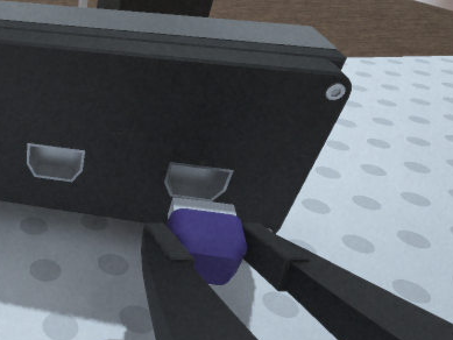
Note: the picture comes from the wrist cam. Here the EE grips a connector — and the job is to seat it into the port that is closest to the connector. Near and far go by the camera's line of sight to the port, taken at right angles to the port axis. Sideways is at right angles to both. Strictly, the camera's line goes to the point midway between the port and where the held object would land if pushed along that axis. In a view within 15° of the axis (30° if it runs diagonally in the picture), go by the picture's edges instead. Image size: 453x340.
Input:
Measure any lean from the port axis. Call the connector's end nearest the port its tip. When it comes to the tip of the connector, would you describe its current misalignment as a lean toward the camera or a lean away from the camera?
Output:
Toward
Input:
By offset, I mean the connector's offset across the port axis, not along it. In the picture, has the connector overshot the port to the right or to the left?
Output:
It has overshot to the left.
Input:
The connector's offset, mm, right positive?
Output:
-1 mm
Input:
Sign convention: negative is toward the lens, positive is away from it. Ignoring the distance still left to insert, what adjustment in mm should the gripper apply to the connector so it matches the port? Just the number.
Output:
-3
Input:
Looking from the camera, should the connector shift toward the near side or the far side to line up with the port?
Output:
Near side
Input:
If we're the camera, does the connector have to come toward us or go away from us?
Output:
toward us
